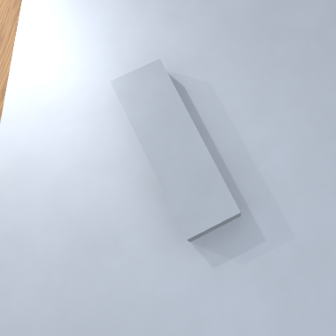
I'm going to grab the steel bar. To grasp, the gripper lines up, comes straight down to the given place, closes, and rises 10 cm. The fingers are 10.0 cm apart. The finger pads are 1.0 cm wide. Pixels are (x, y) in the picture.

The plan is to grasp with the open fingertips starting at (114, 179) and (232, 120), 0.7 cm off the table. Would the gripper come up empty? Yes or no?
No
